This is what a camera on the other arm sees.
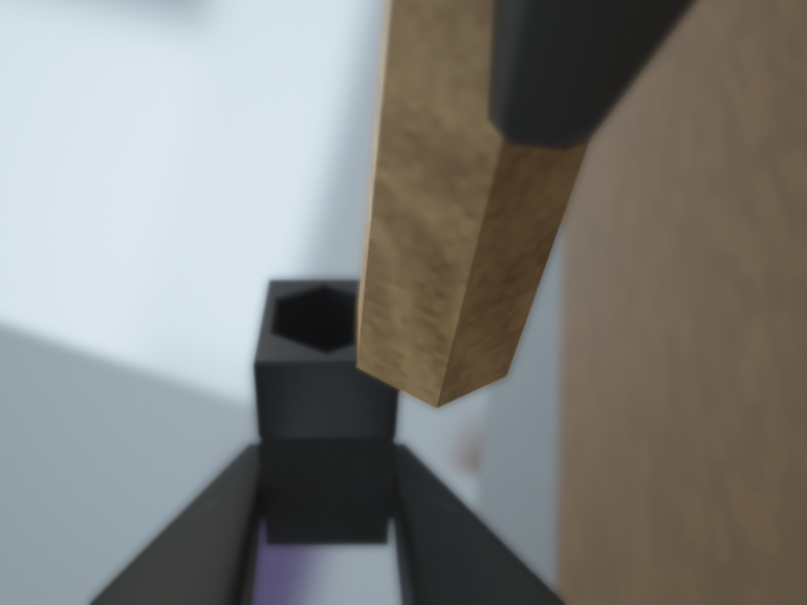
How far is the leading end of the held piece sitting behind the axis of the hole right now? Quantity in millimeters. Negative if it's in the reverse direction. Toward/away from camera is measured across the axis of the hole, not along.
-21.8

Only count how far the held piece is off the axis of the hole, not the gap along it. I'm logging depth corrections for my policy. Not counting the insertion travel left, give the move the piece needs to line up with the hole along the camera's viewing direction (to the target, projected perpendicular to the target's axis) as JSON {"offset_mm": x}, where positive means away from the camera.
{"offset_mm": 21.8}

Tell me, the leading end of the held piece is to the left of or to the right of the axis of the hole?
Right

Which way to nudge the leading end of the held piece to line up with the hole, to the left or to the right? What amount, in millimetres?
12.9 mm left

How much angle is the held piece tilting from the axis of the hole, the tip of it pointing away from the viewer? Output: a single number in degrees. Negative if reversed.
12.0

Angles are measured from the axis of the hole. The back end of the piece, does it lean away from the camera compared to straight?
No

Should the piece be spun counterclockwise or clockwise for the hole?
Counterclockwise

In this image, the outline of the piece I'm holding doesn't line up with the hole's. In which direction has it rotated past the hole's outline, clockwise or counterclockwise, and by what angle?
Clockwise, 2.9°.
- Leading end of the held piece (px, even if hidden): x=426, y=346
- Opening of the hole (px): x=327, y=314
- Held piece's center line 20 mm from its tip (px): x=457, y=195
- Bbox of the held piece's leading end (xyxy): [367, 301, 490, 401]
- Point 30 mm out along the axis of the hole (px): x=327, y=124
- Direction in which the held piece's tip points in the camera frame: [-0.03, 0.79, 0.61]
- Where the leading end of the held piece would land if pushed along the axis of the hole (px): x=419, y=423
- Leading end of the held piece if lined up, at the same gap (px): x=327, y=250
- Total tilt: 12.3°
